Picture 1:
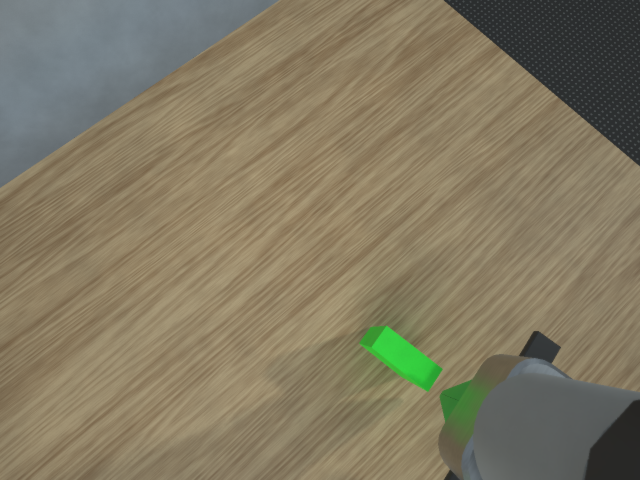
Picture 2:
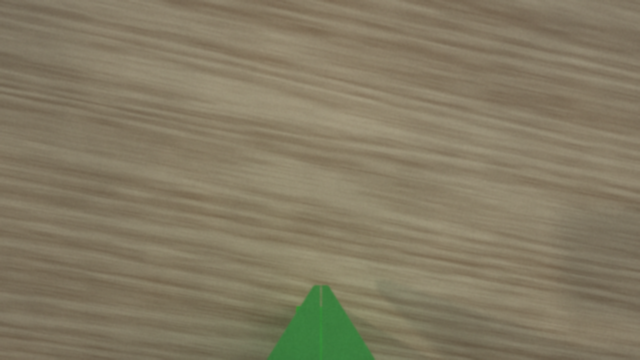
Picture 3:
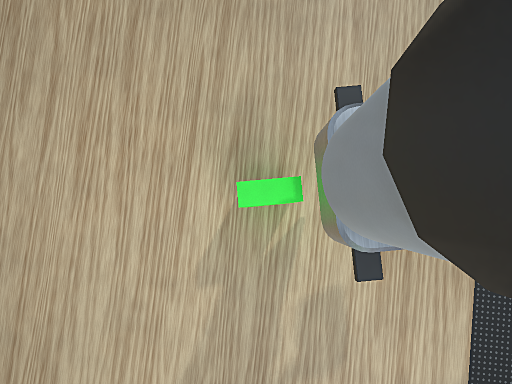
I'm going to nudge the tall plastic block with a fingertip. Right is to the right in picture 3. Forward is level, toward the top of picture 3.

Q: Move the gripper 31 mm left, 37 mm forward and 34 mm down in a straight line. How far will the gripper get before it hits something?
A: About 39 mm
